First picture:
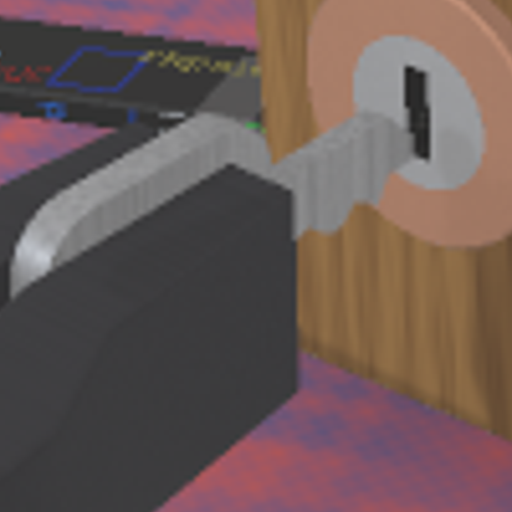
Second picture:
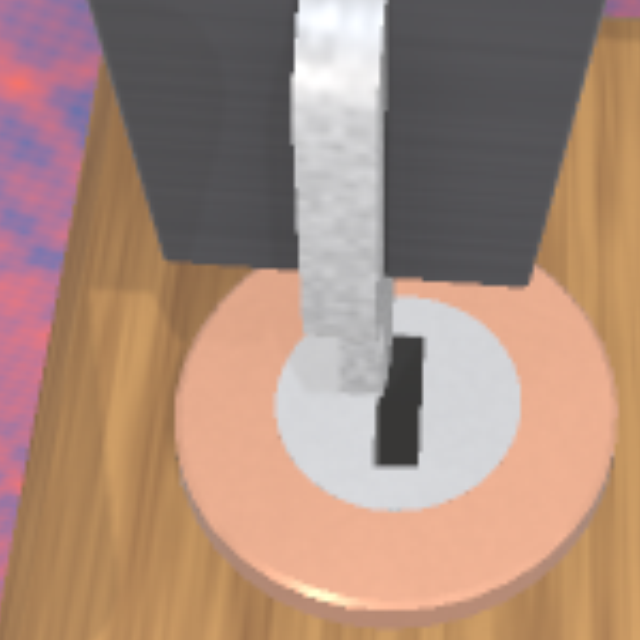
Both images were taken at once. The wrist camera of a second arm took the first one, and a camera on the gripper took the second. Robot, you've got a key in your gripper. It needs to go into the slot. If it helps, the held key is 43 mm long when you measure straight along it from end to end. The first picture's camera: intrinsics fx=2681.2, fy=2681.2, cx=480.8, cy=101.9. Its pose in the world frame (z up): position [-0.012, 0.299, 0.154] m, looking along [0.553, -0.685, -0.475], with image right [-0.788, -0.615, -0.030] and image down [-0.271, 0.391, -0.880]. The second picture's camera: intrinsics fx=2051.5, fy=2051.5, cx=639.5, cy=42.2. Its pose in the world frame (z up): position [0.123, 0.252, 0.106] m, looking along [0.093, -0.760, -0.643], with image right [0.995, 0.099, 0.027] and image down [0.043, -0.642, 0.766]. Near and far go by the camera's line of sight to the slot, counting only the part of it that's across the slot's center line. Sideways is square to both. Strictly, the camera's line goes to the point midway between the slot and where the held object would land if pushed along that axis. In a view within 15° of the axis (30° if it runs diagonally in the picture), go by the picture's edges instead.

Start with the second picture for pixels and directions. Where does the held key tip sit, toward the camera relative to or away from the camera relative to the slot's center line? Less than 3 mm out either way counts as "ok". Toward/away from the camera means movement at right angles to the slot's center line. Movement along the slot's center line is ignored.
ok
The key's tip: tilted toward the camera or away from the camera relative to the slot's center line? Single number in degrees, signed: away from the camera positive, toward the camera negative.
0
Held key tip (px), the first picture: (400, 142)
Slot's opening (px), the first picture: (417, 113)
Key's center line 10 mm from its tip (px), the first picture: (323, 190)
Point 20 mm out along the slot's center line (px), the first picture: (264, 209)
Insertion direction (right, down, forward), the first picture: [0.61, -0.39, 0.69]
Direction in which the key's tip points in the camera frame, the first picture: [0.61, -0.39, 0.69]
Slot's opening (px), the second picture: (399, 399)
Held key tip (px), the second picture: (369, 355)
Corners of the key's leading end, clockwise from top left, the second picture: (351, 335), (392, 337), (387, 376), (346, 373)
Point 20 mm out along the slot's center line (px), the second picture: (402, 207)
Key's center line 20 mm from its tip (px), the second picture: (369, 150)
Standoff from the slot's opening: 0.46 cm
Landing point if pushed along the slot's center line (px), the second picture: (369, 395)
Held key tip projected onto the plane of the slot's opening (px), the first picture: (433, 121)
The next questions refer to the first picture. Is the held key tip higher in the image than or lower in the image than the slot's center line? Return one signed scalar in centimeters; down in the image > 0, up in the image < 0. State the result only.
0.13
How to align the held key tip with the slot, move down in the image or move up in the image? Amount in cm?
Up, 0.13 cm
